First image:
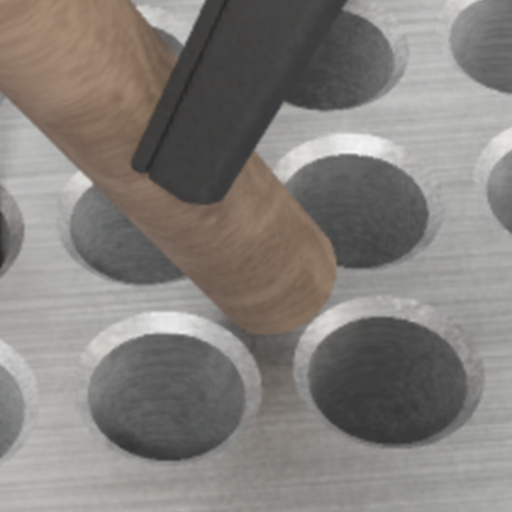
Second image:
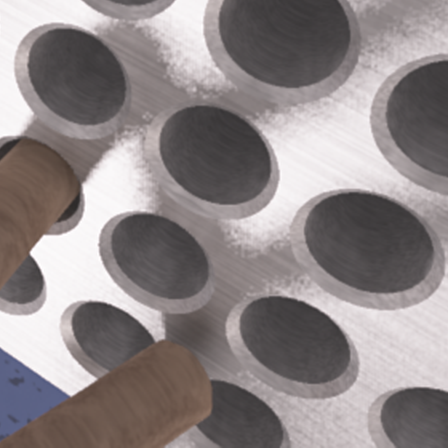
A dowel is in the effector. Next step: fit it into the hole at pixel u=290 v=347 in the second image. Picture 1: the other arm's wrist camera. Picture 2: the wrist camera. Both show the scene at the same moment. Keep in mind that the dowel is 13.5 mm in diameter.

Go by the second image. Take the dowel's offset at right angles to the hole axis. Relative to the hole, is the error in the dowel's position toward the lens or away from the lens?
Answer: Away from the lens

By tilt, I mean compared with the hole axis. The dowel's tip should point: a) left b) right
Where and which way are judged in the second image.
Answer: a

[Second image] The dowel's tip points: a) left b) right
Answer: b

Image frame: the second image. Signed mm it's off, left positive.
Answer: 11.7 mm

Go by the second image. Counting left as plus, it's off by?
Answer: 11.7 mm

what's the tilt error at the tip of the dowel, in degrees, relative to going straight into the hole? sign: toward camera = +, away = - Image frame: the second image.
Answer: +11°

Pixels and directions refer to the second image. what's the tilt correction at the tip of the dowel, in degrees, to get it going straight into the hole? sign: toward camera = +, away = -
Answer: -11°

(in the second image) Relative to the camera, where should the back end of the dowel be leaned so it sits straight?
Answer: Toward the camera
